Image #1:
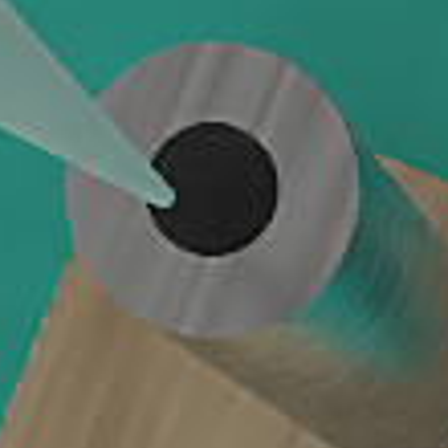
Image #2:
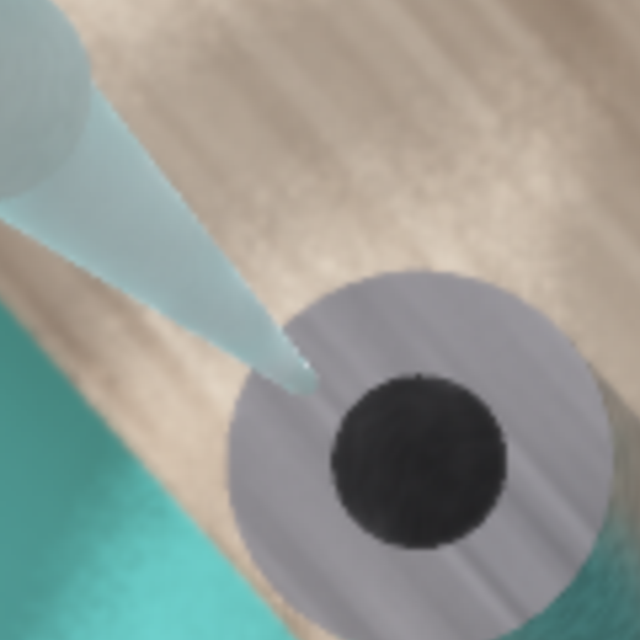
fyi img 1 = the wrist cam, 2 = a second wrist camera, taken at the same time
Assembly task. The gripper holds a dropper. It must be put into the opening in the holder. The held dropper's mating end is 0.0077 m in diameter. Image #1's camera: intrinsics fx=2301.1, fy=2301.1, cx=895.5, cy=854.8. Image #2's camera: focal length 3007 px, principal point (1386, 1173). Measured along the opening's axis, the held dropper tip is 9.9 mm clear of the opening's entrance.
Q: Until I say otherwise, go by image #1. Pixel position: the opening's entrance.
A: (212, 189)

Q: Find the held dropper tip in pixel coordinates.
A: (163, 196)

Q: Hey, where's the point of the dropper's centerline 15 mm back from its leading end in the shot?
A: (75, 128)

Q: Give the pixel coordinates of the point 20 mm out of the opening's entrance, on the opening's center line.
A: (113, 99)

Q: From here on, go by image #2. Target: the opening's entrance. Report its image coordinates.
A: (419, 462)

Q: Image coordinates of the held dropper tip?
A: (303, 382)

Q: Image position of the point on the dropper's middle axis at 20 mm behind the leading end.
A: (152, 247)

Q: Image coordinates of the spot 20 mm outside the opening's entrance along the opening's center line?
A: (290, 358)

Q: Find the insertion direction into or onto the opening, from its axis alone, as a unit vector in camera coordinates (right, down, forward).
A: [-0.01, 0.02, 1.00]

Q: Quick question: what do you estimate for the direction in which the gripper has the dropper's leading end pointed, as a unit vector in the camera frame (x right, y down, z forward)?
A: [-0.02, 0.04, 1.00]

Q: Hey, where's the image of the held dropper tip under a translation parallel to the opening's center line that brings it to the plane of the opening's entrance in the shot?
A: (366, 432)

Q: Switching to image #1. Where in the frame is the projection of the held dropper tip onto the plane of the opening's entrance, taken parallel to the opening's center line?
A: (209, 235)

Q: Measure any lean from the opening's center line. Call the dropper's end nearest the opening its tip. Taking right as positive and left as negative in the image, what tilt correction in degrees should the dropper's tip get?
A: -2°

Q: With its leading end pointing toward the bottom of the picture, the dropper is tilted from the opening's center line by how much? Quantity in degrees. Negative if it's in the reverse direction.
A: 0

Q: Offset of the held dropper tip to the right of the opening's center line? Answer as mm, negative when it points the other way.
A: -0.2

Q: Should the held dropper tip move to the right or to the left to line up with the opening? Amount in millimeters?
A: 0.2 mm right

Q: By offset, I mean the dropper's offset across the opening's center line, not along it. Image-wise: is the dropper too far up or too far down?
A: Too far down
